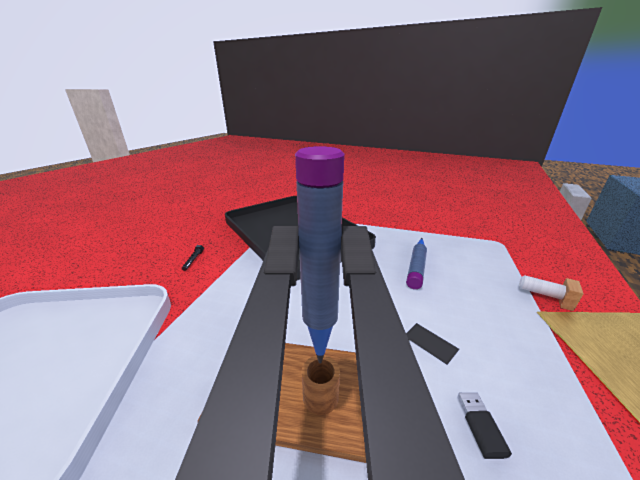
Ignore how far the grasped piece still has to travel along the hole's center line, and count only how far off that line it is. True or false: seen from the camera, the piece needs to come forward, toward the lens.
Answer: False
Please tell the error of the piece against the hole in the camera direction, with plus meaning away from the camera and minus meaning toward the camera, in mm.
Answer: -14.9 mm
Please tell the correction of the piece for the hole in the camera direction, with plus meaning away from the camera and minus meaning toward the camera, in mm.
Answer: +14.9 mm
